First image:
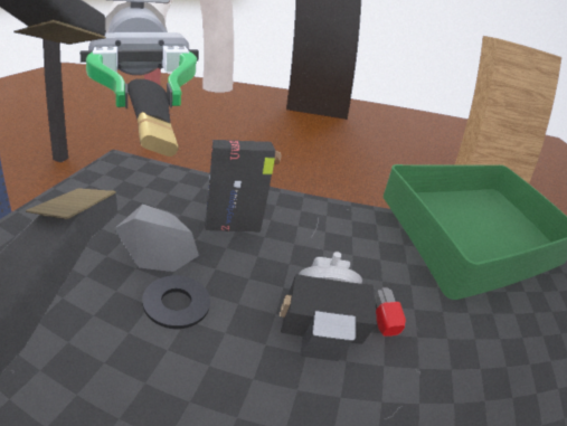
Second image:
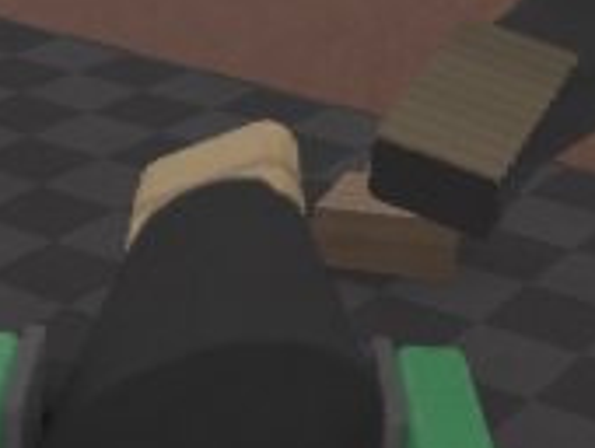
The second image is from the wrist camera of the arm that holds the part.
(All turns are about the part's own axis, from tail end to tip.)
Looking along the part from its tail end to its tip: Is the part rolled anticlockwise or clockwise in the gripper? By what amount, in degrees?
24 degrees anticlockwise

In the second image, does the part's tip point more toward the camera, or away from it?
Away

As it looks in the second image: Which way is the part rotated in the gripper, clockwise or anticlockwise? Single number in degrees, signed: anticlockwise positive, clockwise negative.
+24
